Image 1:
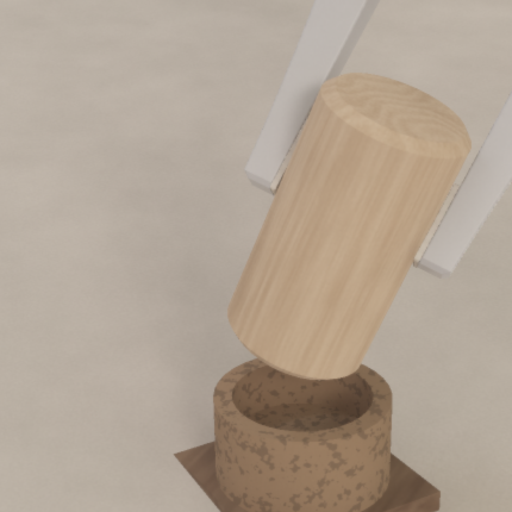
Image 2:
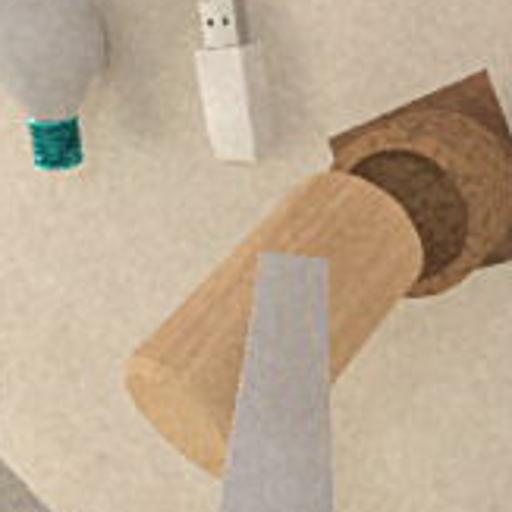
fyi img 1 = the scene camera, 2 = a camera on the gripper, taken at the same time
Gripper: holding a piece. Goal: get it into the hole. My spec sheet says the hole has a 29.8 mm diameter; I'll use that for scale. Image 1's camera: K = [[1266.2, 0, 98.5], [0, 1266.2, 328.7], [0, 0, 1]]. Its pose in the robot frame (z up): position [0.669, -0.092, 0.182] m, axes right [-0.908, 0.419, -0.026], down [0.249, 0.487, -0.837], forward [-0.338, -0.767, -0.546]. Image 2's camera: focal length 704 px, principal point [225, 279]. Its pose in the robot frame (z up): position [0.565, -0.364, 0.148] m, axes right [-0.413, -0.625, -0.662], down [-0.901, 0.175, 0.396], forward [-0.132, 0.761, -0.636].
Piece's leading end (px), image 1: [291, 340]
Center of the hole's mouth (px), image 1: [301, 394]
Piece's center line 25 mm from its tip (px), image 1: [337, 240]
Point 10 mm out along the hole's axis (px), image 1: [301, 353]
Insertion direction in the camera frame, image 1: [0.07, 0.89, 0.46]
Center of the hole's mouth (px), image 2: [398, 217]
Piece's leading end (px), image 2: [360, 226]
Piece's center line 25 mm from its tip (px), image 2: [287, 309]
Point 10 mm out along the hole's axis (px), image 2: [378, 232]
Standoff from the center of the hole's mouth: 14.3 mm
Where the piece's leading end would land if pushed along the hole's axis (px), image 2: [390, 205]
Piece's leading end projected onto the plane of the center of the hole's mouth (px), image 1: [291, 399]
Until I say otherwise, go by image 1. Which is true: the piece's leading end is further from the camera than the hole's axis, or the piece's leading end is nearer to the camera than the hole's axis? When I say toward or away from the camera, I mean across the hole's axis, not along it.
Nearer
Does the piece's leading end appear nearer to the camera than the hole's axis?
Yes
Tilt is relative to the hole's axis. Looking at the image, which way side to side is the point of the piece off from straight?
Left
